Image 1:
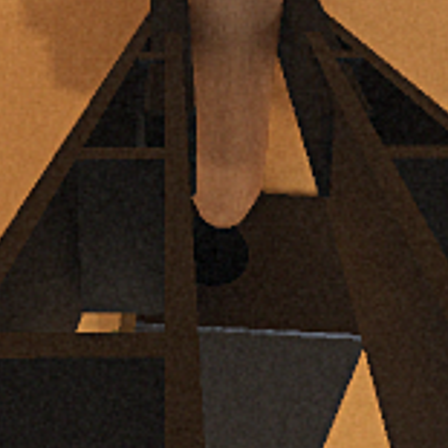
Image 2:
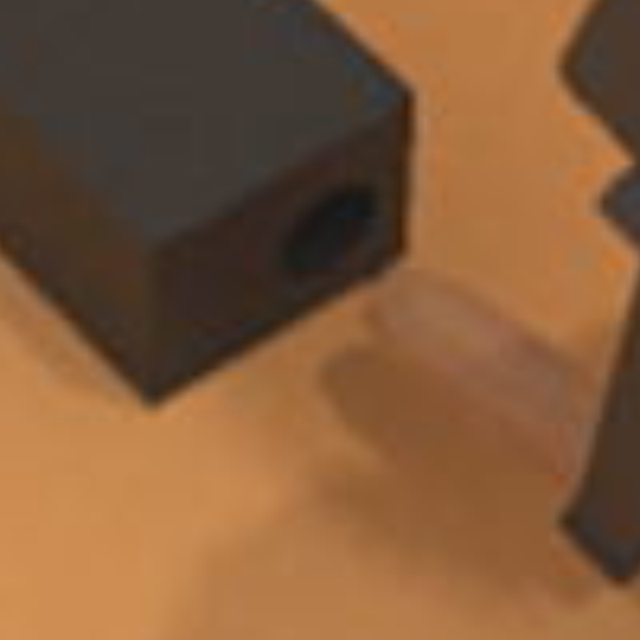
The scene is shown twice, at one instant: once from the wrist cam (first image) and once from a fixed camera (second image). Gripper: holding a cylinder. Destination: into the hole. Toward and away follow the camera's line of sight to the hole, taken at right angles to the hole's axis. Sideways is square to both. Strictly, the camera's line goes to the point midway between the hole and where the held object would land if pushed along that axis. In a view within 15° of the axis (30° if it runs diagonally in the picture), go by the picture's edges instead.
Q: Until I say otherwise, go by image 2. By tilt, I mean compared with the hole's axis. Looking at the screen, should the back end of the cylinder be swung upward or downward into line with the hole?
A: downward
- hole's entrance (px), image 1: (208, 249)
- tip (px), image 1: (222, 205)
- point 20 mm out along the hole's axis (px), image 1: (223, 177)
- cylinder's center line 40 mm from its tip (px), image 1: (232, 48)
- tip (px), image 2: (389, 298)
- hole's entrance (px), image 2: (330, 230)
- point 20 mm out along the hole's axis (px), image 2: (434, 332)
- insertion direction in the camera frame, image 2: [-0.58, -0.62, 0.53]
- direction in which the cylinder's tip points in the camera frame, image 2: [-0.66, -0.51, 0.56]
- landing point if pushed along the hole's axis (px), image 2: (324, 235)
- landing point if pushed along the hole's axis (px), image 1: (212, 249)

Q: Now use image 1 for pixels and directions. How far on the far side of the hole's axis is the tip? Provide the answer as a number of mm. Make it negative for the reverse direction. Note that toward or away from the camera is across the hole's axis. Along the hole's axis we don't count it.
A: 0
